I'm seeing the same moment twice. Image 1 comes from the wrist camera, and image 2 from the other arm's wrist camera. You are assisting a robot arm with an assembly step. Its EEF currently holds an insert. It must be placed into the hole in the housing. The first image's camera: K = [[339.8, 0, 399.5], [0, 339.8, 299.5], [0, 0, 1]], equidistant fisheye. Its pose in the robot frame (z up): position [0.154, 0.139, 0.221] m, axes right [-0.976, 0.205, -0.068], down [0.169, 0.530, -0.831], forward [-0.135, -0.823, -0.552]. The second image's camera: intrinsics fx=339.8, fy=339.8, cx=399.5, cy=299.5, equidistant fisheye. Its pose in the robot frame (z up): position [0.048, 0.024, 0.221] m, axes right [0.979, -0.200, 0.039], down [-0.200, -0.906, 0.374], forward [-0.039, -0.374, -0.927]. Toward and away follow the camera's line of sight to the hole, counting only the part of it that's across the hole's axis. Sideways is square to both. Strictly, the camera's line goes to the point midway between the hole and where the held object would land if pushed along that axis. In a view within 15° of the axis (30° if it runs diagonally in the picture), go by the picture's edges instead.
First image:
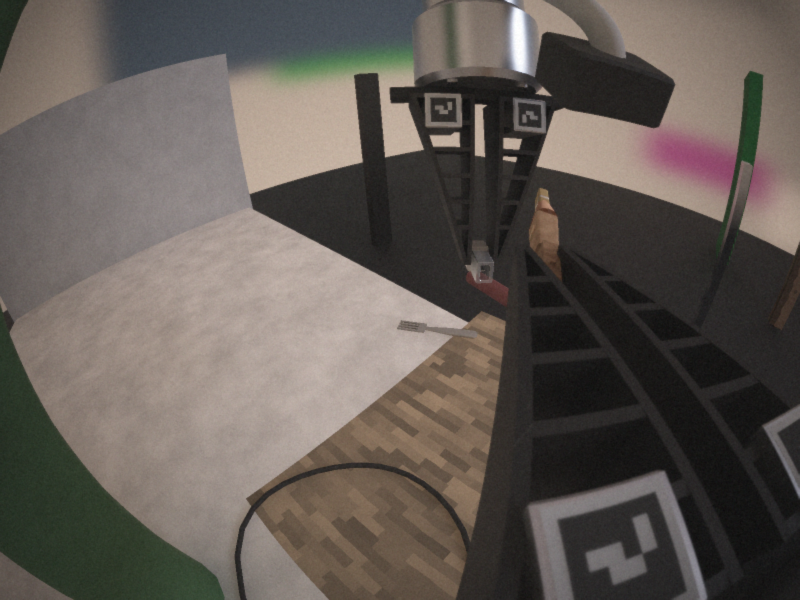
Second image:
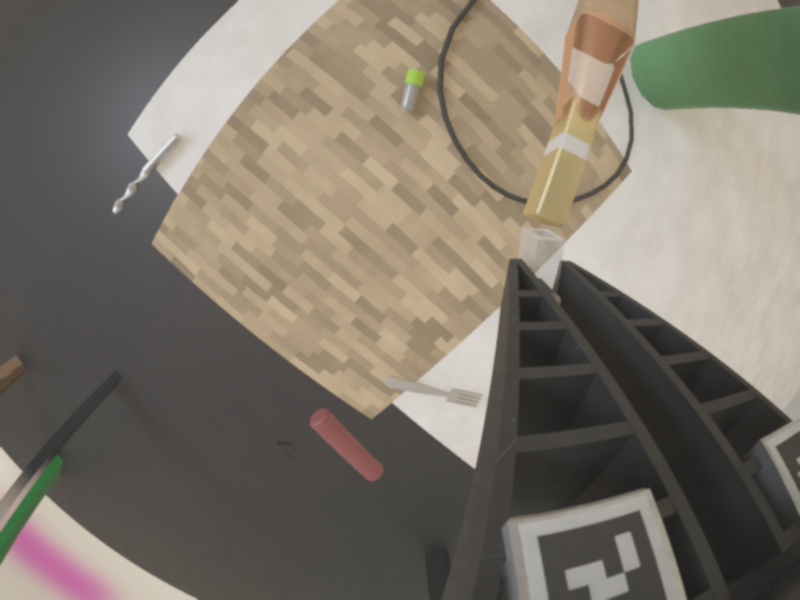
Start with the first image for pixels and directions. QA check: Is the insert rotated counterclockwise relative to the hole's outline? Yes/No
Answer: No

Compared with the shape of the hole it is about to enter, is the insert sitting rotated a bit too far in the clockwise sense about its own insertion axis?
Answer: Yes

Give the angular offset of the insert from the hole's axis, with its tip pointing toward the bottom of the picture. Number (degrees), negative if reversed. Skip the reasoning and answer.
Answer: -9

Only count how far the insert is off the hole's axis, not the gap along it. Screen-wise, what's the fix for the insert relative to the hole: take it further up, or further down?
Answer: Take it further down on the screen.

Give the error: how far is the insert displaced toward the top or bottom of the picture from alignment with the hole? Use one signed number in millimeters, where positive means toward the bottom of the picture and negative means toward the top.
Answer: -45 mm

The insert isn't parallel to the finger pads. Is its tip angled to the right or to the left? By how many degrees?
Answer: 20° right

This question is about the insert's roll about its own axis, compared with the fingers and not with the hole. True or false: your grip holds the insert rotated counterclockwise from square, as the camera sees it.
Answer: False

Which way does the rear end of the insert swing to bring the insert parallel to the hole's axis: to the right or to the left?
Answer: Right

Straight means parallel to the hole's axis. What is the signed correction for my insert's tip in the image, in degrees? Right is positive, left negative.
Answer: -20°
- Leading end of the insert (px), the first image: (541, 196)
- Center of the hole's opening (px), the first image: (484, 273)
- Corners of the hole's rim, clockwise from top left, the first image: (480, 265), (490, 265), (488, 280), (479, 280)
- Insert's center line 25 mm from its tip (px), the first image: (542, 218)
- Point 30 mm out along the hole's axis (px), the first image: (499, 303)
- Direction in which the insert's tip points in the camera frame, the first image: [0.33, -0.61, 0.72]
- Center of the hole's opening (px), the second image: (543, 233)
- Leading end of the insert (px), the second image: (541, 220)
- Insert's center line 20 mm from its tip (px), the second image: (583, 95)
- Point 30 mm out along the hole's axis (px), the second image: (551, 124)
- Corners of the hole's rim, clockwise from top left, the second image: (529, 229), (545, 230), (557, 237), (540, 236)
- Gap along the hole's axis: 12 mm
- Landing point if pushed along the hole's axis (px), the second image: (530, 299)
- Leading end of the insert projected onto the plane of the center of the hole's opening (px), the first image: (532, 190)

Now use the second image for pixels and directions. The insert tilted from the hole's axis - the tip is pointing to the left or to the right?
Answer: Left

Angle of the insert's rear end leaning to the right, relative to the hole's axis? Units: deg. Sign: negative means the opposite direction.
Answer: +15
